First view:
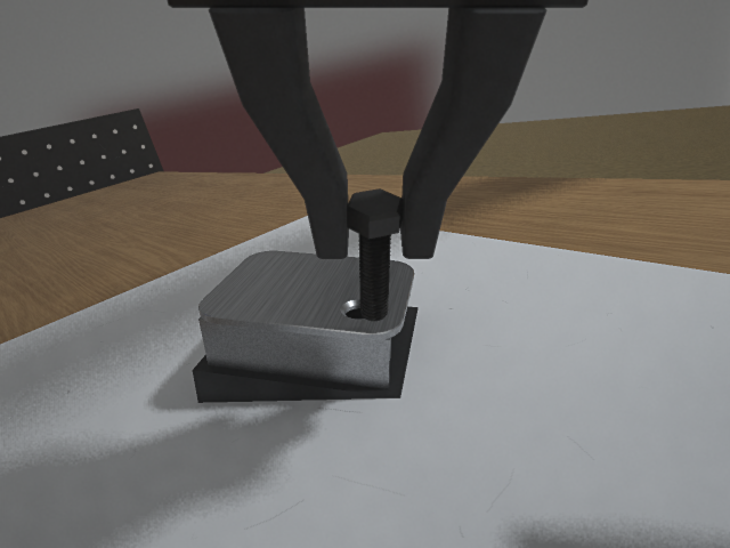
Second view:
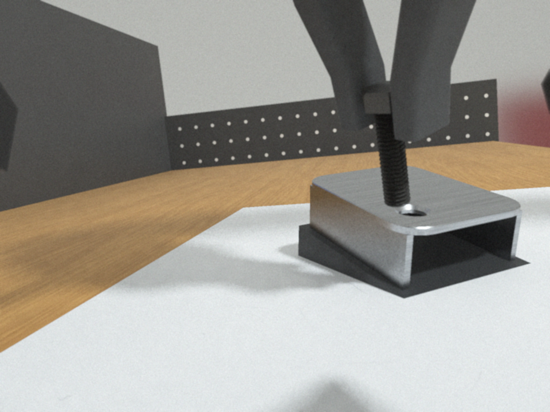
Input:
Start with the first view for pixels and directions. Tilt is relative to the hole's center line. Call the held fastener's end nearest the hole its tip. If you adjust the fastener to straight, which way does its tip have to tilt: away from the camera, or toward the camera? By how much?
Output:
Toward the camera, 13.4 degrees

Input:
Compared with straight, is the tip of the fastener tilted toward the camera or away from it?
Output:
The tip is tilted 13.4° away from the camera.

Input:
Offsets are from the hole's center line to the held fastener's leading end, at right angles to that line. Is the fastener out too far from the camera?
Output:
No

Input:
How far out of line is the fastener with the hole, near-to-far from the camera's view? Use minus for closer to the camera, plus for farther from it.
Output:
-17.0 mm

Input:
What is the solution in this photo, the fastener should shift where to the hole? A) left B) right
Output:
A

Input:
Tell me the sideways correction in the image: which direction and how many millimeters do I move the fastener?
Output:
Left, 5.6 mm
